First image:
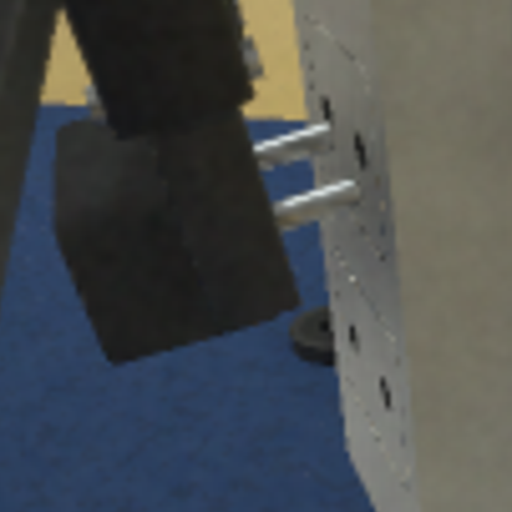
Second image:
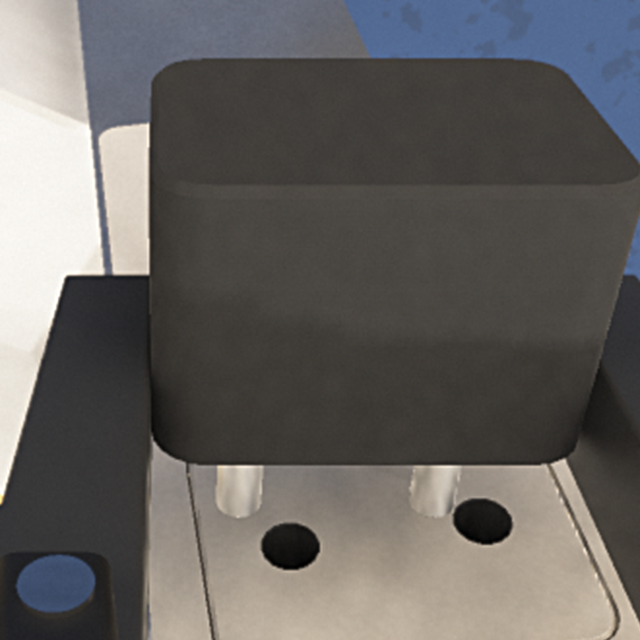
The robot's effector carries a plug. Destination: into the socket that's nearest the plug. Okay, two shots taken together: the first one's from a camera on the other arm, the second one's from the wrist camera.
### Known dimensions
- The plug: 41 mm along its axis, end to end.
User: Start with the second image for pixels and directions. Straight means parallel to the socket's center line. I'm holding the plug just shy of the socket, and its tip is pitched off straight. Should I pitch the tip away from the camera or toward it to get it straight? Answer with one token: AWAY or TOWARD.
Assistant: AWAY

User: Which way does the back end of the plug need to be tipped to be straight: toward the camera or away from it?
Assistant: The back end needs to be tipped toward the camera.

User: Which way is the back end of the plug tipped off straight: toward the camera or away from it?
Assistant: The back end is tipped away from the camera.

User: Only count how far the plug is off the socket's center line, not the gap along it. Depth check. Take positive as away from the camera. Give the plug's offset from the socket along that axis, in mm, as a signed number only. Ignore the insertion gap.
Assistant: +2

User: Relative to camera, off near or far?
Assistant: Far

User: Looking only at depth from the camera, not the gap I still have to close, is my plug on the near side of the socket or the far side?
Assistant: It's on the far side.

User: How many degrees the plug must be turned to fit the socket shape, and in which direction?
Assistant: 6° counterclockwise

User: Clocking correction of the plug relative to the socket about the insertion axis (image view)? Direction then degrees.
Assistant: CCW 6 deg

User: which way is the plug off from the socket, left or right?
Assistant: left

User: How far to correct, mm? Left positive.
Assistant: -5 mm

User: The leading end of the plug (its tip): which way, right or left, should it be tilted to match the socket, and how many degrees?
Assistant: Right, 2°

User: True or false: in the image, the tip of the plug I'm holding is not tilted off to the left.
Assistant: False
